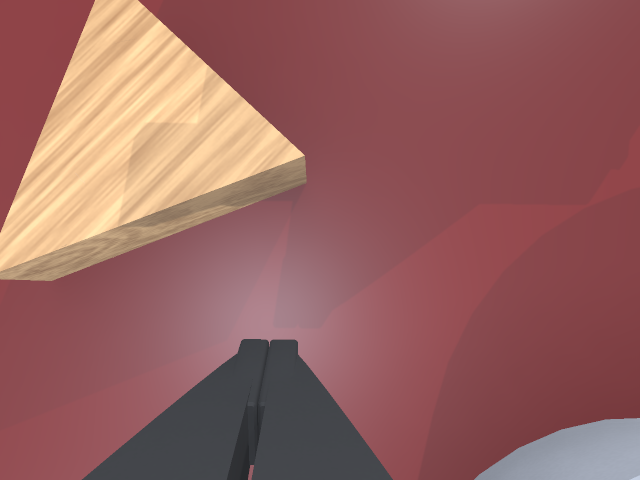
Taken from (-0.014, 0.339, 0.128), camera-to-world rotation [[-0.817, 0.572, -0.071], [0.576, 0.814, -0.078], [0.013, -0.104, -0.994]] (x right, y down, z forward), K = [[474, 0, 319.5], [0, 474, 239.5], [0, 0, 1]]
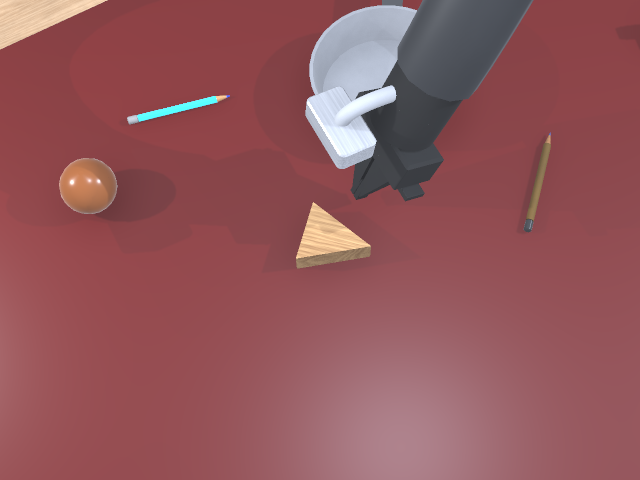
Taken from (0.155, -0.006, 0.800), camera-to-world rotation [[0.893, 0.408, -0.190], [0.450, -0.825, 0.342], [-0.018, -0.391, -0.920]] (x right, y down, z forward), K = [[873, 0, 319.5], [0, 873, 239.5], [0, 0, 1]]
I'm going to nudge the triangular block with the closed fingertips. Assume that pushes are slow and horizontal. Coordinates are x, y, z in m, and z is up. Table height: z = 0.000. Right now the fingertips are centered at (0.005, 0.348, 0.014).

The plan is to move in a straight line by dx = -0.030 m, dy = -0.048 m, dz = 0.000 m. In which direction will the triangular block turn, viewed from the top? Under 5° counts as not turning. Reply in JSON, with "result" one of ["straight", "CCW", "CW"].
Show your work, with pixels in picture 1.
The push goes from (270, 365) to (258, 130).
In picture 1, it goes mostly up.
The center of mass is at (153, 149).
The push's line passes right of the center of mass.
Pushing up, right of the center of mass, turns it counterclockwise.
Answer: {"result": "CCW"}

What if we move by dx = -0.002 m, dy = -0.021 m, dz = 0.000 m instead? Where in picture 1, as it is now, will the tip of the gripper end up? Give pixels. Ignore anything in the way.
(225, 285)
